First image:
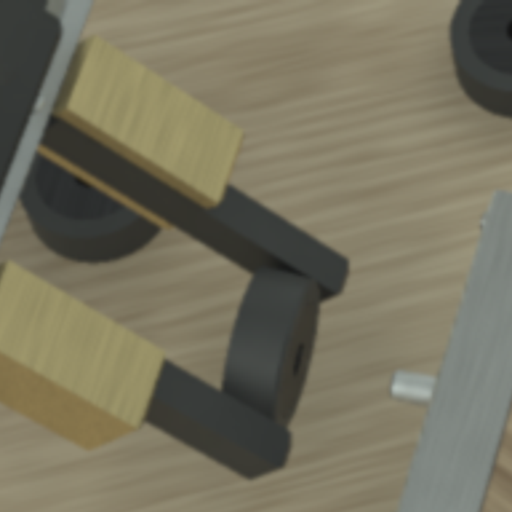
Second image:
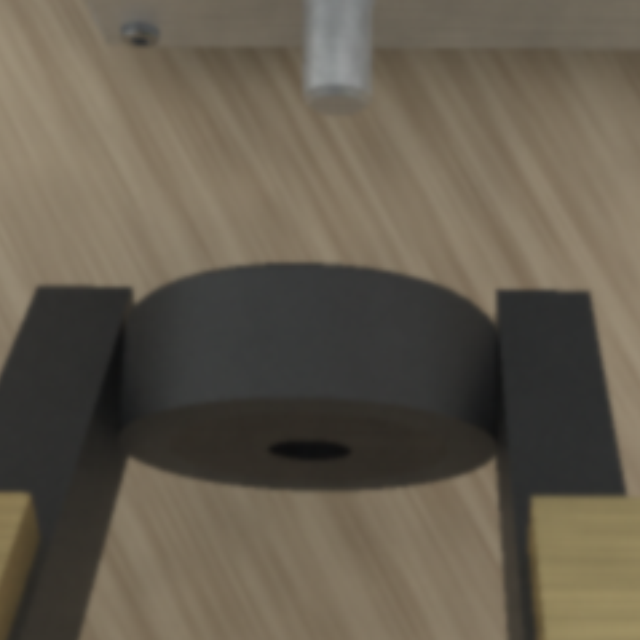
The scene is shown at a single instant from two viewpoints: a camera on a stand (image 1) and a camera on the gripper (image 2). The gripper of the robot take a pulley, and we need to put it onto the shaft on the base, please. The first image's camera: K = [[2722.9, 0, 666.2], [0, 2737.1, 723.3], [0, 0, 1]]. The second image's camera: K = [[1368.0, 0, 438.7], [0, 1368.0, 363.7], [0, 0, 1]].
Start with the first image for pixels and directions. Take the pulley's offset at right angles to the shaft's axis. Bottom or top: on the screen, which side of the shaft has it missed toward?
top
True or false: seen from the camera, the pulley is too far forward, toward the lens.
False
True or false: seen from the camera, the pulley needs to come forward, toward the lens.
True
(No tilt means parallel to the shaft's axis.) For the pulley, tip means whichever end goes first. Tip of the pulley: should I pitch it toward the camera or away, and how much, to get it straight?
Toward, 5°
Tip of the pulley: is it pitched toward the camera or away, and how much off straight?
Away, 5°
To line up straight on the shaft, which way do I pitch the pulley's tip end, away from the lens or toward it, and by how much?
Toward the lens, 5°
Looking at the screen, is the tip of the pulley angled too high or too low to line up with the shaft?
Too low
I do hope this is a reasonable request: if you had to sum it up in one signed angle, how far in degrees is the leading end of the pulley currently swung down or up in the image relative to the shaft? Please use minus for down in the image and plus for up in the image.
-3°
